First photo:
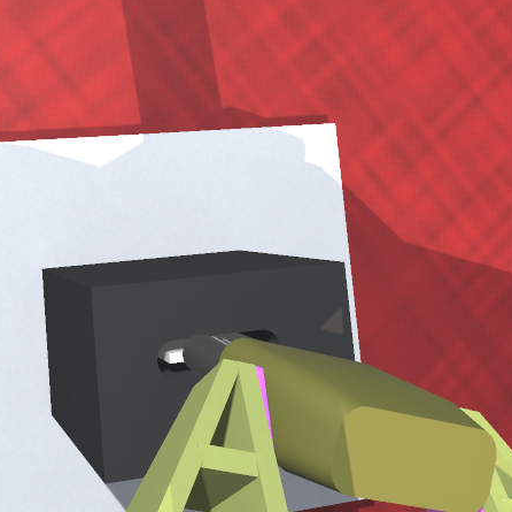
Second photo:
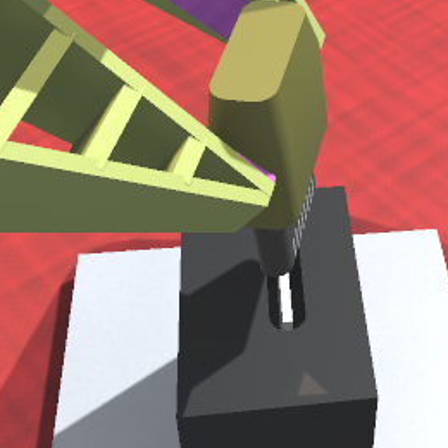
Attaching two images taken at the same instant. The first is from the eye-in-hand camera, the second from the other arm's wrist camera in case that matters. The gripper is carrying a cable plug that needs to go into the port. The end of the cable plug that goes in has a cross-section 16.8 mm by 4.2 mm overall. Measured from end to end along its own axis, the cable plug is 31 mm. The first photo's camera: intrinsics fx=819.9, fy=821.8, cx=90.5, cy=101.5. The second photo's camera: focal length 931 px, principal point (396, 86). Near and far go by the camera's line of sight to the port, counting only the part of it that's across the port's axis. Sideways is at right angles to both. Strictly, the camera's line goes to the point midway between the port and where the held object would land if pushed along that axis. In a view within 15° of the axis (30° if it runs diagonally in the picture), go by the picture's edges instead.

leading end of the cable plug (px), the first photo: (244, 361)
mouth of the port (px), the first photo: (219, 353)
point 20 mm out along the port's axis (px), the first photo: (290, 384)
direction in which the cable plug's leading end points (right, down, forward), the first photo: [-0.30, 0.03, 0.95]
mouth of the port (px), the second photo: (284, 277)
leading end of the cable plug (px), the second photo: (289, 224)
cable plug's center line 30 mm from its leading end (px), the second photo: (260, 53)
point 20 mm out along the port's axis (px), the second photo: (283, 173)
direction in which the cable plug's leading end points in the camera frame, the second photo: [0.03, 0.73, 0.69]
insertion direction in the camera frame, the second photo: [-0.07, 0.78, 0.63]
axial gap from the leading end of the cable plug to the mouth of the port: 9.7 mm
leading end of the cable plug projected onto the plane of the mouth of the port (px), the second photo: (289, 273)
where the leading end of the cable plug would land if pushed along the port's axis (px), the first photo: (213, 348)

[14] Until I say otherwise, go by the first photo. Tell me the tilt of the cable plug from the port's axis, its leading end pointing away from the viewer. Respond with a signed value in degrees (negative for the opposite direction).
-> -6

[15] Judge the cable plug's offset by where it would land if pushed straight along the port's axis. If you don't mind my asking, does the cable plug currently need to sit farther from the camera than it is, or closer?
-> farther

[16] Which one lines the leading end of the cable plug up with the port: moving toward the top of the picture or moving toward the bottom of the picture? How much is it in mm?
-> down, 0.3 mm

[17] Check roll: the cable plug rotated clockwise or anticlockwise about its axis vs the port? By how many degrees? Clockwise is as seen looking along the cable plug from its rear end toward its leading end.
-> clockwise, 18°

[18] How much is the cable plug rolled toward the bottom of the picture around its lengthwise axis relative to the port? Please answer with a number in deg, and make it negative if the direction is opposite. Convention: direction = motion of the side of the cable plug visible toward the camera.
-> -18

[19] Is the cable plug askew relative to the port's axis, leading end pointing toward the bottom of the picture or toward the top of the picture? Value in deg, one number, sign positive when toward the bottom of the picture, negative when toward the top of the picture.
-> -4

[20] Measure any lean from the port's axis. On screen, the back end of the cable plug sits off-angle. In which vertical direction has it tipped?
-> Down
